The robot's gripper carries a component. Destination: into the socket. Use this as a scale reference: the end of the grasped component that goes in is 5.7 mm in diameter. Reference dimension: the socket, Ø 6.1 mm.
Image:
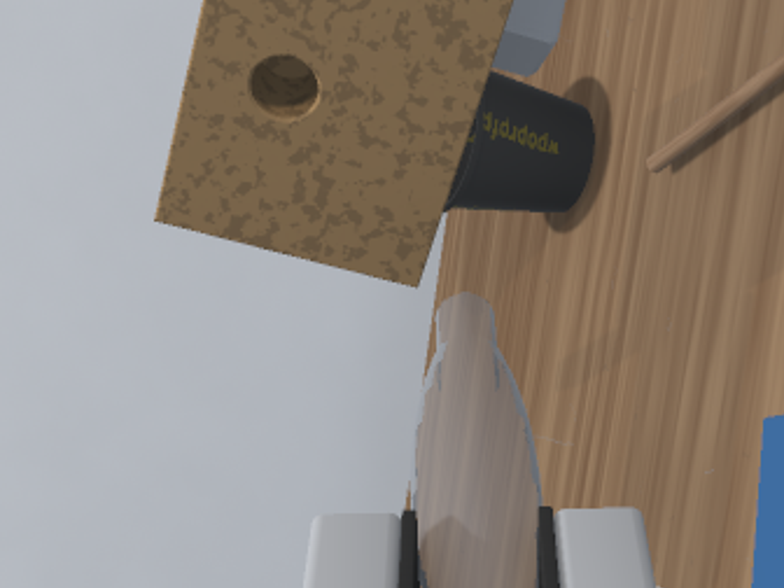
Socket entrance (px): (284,88)
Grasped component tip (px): (464,316)
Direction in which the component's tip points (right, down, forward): [-0.04, -0.65, 0.76]
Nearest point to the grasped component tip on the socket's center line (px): (283,93)
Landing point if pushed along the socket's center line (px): (464,311)

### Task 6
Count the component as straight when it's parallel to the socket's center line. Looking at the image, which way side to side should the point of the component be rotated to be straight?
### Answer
Right

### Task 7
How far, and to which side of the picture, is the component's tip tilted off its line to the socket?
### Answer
2° to the left

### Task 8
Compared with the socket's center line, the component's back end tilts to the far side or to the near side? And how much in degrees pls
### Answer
1 deg to the near side

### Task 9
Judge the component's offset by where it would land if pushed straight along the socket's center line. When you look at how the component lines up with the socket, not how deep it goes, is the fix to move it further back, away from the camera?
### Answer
No

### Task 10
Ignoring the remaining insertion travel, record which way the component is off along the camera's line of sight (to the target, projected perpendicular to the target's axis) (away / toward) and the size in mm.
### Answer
Away, 22 mm

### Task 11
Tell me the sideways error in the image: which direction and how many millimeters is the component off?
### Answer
Right, 18 mm

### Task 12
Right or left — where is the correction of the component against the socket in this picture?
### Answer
Left
